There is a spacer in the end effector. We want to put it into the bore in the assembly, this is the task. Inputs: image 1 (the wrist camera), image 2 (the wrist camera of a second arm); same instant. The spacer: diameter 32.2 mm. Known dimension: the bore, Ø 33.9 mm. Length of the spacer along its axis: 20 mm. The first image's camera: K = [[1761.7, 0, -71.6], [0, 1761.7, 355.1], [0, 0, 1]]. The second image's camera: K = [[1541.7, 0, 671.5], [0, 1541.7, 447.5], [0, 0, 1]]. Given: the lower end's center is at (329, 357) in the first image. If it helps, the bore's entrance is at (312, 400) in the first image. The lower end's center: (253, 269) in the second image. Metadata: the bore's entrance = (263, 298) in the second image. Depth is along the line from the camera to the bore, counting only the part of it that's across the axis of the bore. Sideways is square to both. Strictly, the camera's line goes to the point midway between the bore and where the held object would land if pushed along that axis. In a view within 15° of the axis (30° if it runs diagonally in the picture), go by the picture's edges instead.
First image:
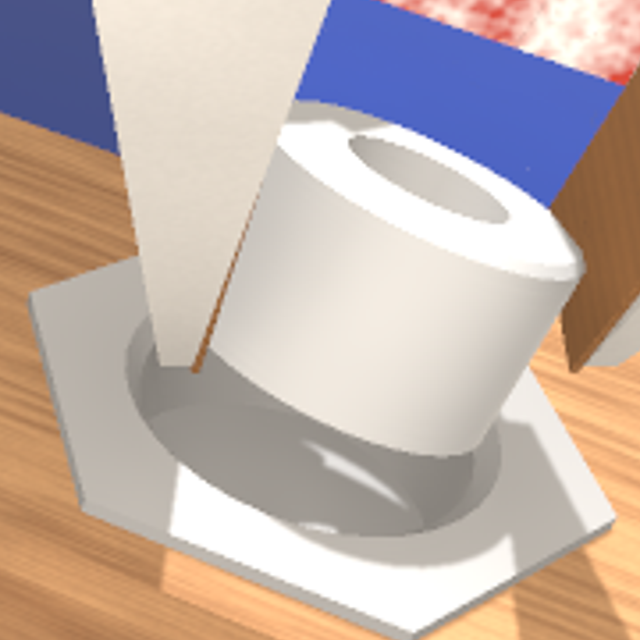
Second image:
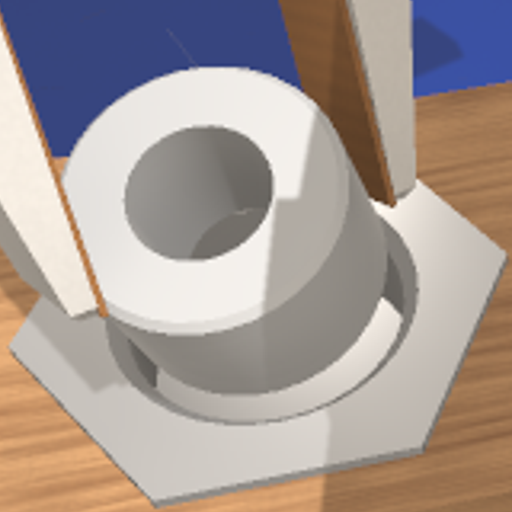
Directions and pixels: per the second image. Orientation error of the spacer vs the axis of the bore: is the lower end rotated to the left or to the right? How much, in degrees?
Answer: 9° right
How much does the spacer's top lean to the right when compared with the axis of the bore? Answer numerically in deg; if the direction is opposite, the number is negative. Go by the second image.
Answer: -9
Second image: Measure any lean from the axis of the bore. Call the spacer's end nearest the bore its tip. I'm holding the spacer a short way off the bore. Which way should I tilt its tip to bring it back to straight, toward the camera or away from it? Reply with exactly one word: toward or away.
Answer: toward
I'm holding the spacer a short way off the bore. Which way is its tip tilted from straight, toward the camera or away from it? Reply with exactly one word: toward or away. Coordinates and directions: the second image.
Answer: away
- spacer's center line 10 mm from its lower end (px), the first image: (378, 269)
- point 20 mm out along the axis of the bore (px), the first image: (376, 236)
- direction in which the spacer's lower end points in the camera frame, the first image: [-0.36, 0.83, 0.43]
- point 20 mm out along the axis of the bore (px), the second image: (226, 185)
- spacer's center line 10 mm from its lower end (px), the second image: (227, 232)
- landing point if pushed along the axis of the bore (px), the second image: (263, 298)
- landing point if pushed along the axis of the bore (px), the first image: (312, 400)
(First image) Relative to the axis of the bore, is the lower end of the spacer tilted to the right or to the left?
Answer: left
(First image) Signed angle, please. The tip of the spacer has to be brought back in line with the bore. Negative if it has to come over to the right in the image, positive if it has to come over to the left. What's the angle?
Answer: -7°
